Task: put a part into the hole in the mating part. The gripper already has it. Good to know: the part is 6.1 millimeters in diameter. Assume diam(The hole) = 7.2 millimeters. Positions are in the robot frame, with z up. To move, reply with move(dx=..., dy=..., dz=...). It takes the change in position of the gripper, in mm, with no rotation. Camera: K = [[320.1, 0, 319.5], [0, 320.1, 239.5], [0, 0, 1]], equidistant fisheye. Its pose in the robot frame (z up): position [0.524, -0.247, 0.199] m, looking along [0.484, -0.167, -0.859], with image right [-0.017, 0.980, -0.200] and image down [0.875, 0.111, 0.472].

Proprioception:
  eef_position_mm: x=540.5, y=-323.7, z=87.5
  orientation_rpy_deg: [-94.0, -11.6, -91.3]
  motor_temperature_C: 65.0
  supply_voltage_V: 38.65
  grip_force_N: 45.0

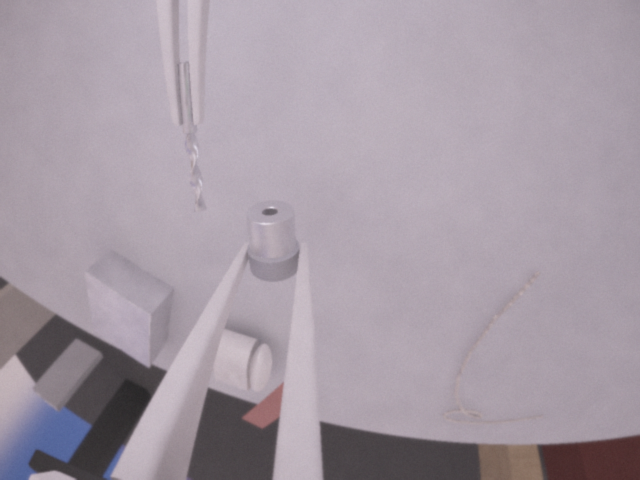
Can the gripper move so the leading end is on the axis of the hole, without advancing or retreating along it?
move(dx=-0.4, dy=32.5, dz=-5.2)
